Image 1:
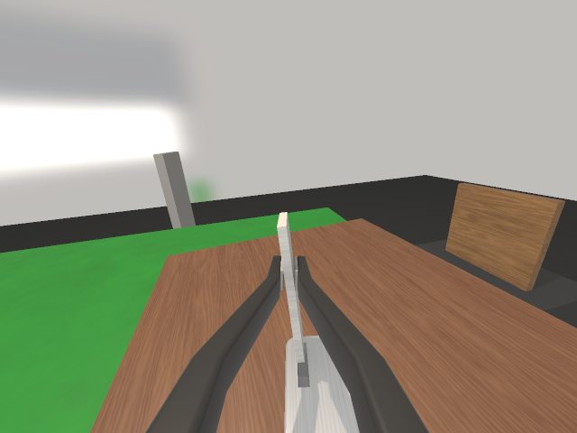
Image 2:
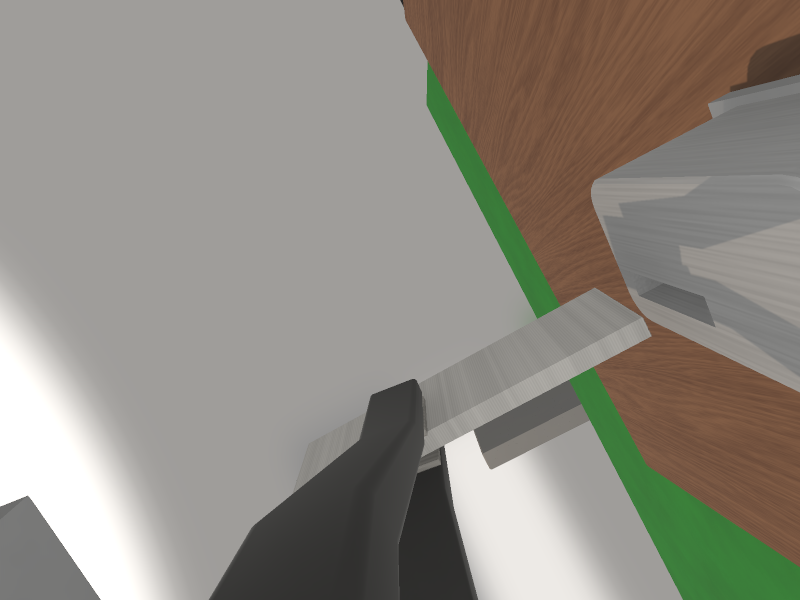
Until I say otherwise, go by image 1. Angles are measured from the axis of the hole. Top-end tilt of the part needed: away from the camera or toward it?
The top end needs tilting 4.0° toward the camera.
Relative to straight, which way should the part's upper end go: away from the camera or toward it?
Its upper end should go toward the camera.
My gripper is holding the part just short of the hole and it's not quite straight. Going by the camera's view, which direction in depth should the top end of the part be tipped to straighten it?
Toward the camera
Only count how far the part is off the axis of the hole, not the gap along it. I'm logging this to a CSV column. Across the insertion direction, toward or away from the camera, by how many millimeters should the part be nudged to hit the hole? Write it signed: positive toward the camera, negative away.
8.1
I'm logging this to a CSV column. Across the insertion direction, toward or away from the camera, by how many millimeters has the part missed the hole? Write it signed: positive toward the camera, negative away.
-8.1
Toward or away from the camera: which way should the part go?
Toward the camera
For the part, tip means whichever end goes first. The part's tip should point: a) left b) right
a
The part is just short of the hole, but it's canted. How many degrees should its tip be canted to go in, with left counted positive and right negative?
+3.1°
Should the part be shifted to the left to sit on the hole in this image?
No
